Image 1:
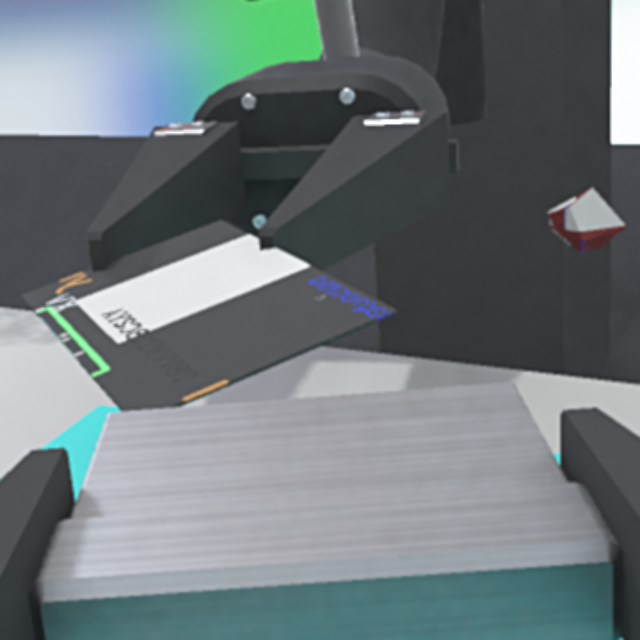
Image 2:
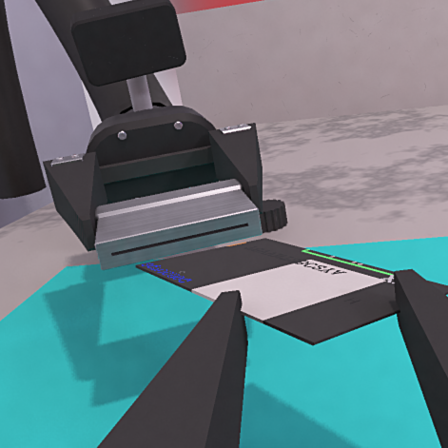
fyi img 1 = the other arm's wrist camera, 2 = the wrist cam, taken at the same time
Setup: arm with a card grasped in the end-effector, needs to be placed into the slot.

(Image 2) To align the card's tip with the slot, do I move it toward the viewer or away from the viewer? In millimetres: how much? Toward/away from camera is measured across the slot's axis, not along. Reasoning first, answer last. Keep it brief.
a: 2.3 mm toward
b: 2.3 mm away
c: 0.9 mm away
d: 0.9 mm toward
Image 2: leading end at (205, 251), slot at (181, 239)
Image 1: leading end at (271, 365), slot at (312, 429)
Let g be the gap along the axis, d the offset away from image 2's camera, and s the offset to the right in image 2
s ≈ 6.6 mm
In image 2 it looks 6.8 mm out along the axis: 0.32 g + 0.95 d - 0.04 s = 6.8
In image 1 it looks 12.0 mm out along the axis: 0.42 g - 0.9 d + 0.13 s = 12.0
Solving: g = 24.7 mm, d = -0.9 mm
Answer: c
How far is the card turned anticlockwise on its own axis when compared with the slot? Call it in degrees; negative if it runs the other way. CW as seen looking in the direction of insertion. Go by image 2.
-9
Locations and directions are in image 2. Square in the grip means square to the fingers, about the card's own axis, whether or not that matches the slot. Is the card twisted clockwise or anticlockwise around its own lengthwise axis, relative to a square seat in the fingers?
clockwise
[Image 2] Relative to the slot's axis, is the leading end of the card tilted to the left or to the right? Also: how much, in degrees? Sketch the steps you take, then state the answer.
Leading end at (205, 251)
50 mm back along its center line: (297, 282)
If it were straight, that would be at (229, 309)
The difference has a component of 74.6 px to the right
At about 3.5 px/mm, that's 74.6 / 3.5 = 21.3 mm
Its rear end leans asin(21.3 / 50) = 25° that way, so its leading end points to the left
Answer: left, 25 degrees
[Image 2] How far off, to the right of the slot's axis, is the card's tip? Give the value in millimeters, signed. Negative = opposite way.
6.6
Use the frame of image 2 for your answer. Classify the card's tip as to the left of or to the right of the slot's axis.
right
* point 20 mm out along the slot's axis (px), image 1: (308, 382)
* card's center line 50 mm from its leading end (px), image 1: (175, 294)
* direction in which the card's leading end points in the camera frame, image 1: [0.43, 0.25, -0.87]
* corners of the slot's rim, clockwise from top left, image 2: (113, 252), (245, 223), (246, 226), (114, 255)
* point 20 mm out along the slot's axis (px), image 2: (187, 255)
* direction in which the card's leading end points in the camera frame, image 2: [-0.65, -0.14, 0.75]
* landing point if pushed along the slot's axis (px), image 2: (196, 231)
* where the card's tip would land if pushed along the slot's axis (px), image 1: (271, 422)
